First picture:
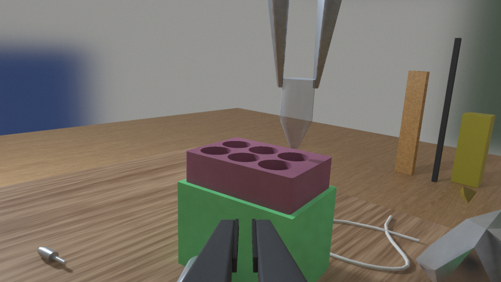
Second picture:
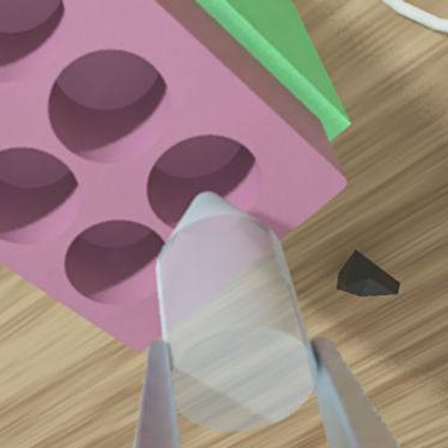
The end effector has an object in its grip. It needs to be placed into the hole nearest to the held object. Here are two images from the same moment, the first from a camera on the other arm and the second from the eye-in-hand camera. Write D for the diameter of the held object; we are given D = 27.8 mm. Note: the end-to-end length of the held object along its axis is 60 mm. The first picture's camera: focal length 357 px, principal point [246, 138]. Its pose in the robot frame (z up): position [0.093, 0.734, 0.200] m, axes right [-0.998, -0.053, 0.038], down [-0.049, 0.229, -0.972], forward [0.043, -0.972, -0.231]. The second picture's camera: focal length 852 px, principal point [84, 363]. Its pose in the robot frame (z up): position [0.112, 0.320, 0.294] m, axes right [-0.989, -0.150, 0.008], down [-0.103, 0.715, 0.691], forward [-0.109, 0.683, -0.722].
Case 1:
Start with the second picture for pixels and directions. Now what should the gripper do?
It's lined up and straight, so guide it straight in.
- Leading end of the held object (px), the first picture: [294, 148]
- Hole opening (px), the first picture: [293, 156]
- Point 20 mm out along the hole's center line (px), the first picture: [295, 134]
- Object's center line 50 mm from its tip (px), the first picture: [297, 91]
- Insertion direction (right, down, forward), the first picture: [-0.04, 0.97, 0.23]
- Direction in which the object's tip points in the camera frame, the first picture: [-0.04, 0.97, 0.23]
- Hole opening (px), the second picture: [203, 186]
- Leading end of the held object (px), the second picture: [207, 204]
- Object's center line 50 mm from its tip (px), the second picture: [235, 345]
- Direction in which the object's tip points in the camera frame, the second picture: [-0.01, -0.69, 0.72]
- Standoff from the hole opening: 7.9 mm
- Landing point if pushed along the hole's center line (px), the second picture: [203, 186]
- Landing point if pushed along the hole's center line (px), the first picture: [293, 156]

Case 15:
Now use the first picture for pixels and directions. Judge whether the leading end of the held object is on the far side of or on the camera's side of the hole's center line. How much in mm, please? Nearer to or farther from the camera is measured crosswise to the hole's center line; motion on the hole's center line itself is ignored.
0.0 mm
